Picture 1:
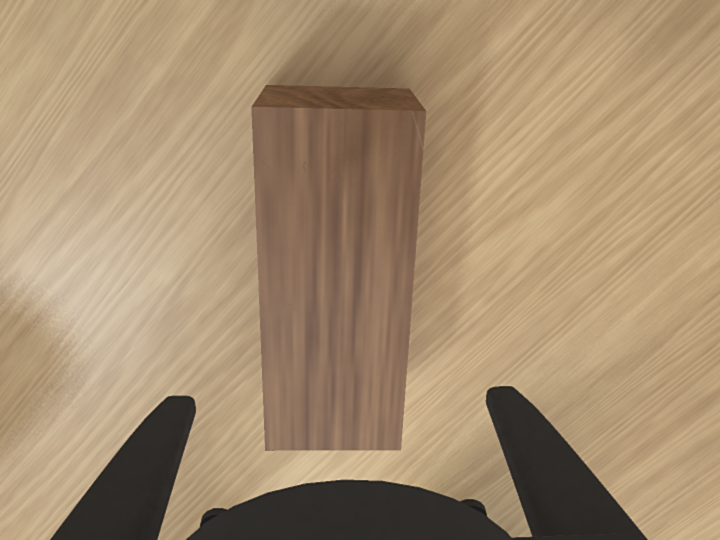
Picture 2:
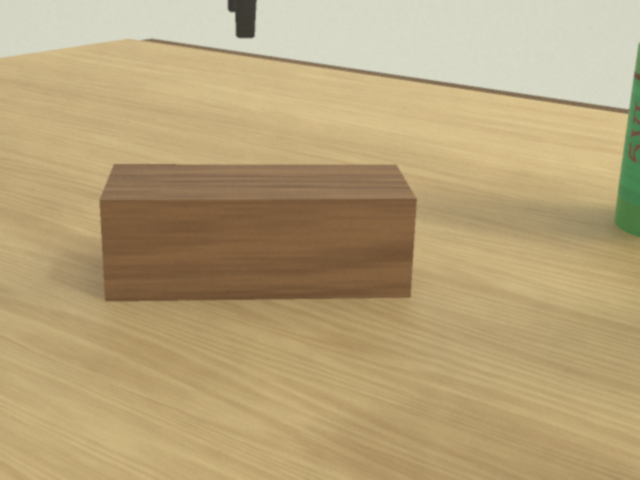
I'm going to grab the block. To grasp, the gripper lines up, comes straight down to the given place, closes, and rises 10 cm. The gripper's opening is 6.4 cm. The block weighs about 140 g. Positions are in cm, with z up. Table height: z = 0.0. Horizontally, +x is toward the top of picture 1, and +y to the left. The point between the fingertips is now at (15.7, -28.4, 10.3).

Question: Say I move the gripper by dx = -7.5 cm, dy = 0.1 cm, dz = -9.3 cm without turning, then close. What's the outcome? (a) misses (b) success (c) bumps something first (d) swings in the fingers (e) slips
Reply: a

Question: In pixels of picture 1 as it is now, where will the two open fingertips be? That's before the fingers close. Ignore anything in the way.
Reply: (258, 417) and (416, 412)

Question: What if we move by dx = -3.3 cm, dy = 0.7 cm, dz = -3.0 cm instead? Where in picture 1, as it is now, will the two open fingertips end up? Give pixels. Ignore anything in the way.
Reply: (204, 437) and (428, 430)

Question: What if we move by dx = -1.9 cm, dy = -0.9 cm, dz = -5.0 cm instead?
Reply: (264, 355) and (472, 349)
